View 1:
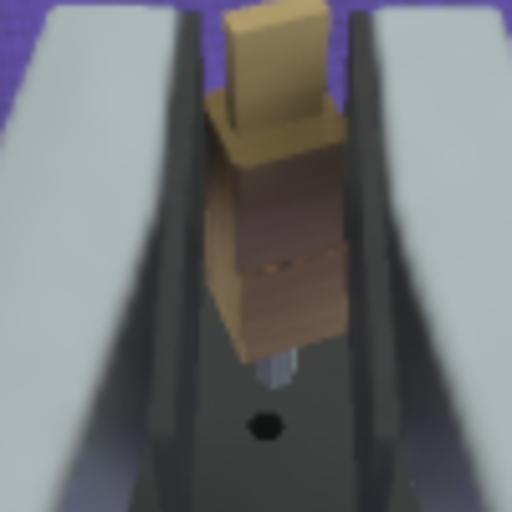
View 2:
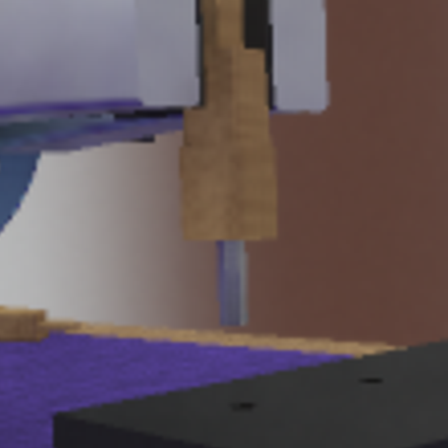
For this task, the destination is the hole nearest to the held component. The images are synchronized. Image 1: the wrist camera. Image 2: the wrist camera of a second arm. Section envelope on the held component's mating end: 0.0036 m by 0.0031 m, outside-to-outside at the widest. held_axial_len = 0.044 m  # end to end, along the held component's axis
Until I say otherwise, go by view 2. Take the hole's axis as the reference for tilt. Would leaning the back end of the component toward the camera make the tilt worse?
No

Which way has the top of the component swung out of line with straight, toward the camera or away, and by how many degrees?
Away from the camera, 5.8°

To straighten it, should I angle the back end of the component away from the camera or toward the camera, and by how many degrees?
Toward the camera, 5.8 degrees

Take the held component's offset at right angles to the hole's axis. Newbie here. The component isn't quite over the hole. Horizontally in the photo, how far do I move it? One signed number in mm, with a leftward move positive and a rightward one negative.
-1 mm

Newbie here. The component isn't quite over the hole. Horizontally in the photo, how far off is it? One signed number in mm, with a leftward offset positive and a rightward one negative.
+1 mm
